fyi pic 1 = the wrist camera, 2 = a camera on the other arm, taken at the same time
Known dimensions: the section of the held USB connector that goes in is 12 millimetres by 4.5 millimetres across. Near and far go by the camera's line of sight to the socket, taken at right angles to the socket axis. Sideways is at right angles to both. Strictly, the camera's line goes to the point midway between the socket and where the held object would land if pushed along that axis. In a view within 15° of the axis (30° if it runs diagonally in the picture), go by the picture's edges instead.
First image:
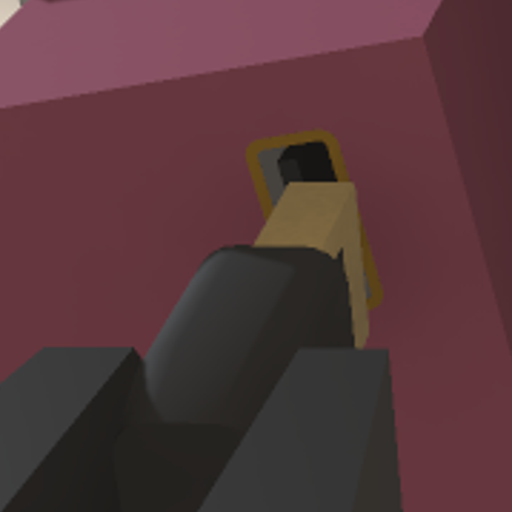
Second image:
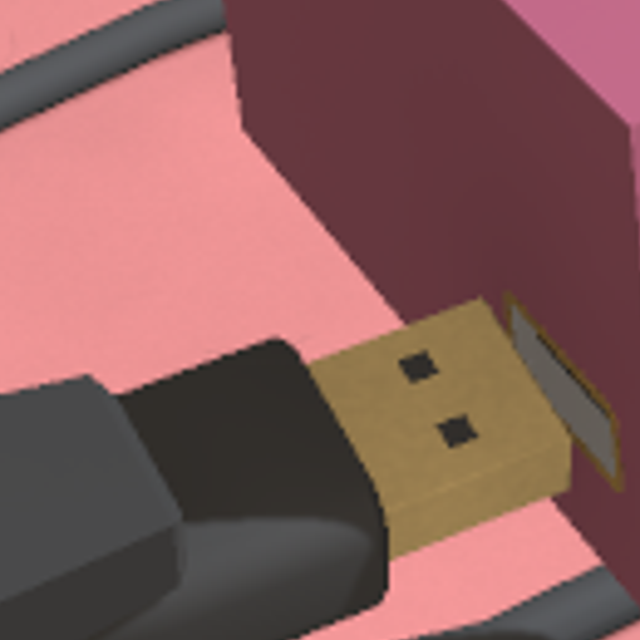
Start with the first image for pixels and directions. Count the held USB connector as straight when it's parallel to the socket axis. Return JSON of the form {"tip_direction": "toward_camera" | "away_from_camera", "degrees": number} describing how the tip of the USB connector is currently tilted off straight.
{"tip_direction": "toward_camera", "degrees": 2.3}
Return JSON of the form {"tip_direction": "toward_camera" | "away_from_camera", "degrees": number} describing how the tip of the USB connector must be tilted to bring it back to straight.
{"tip_direction": "away_from_camera", "degrees": 2.3}
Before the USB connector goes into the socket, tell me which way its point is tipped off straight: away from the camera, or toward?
Toward
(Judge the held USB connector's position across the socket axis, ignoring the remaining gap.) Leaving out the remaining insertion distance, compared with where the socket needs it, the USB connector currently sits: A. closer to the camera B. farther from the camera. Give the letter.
B
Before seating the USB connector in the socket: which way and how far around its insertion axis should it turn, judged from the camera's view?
counterclockwise 10.8°
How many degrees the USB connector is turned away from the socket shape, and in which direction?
10.8° clockwise
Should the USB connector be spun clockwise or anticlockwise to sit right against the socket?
anticlockwise
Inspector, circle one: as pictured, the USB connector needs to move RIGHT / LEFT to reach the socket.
Left
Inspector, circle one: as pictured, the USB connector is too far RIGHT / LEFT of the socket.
Right
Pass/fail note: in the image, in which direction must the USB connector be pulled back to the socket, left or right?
Left
